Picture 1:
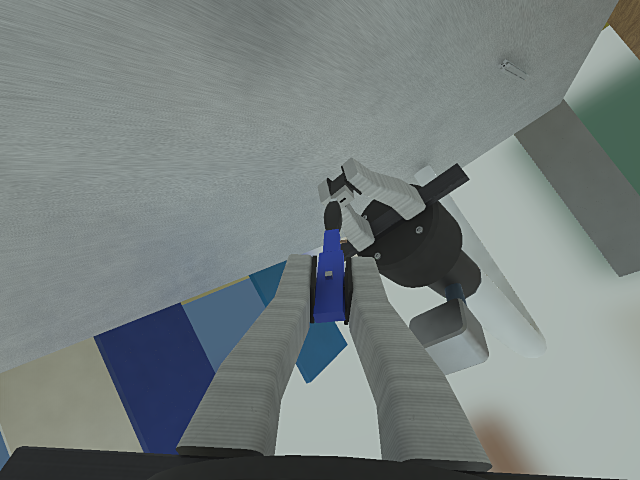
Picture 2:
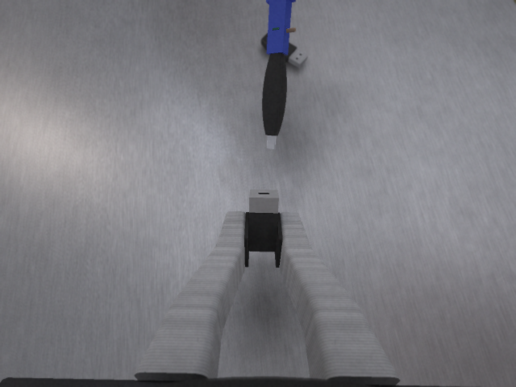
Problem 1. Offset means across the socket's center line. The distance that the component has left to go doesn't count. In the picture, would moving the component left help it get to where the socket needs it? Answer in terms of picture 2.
Yes

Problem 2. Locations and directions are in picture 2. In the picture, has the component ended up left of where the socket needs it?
No

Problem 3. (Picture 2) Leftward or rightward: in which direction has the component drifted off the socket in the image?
Rightward

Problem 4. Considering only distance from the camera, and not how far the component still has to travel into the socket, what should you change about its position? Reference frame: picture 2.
Move it closer to the camera

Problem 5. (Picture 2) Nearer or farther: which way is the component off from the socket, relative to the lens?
Farther

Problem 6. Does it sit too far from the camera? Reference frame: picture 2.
Yes.

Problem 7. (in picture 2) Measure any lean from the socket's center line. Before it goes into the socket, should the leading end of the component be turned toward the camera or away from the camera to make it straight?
away

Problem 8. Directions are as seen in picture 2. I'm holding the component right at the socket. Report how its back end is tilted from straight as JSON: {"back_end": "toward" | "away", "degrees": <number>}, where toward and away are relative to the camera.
{"back_end": "away", "degrees": 4.0}
